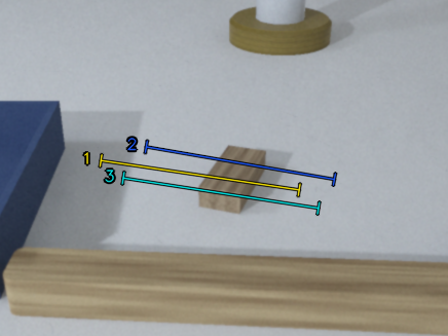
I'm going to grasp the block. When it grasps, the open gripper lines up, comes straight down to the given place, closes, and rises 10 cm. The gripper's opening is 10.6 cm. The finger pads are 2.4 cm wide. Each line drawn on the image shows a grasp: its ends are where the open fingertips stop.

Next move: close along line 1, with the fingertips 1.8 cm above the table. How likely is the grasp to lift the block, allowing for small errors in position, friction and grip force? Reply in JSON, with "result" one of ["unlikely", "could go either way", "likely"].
{"result": "unlikely"}
